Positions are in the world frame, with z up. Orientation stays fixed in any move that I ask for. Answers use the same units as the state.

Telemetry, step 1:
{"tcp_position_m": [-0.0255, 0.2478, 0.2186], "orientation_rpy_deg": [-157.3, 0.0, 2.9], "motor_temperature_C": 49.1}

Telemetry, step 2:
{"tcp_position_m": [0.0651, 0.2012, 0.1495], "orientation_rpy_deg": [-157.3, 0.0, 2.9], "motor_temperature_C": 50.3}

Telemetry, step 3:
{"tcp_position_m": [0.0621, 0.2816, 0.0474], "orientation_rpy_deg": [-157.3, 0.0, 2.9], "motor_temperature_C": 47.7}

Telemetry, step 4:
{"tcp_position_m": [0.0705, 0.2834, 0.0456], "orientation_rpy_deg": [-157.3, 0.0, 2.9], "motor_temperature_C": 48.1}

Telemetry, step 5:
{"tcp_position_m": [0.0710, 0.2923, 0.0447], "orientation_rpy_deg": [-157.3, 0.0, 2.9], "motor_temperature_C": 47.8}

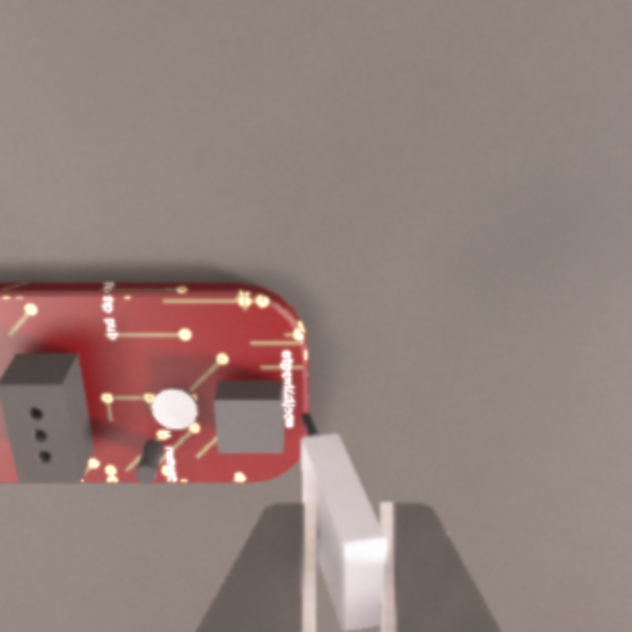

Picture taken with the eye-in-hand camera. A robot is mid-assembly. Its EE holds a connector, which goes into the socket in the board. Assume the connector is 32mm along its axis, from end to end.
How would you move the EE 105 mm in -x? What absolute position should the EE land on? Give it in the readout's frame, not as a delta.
[-0.0340, 0.2923, 0.0447]

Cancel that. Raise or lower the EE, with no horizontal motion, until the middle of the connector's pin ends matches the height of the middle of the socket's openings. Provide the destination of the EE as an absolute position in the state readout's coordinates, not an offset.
[0.0710, 0.2923, 0.0332]
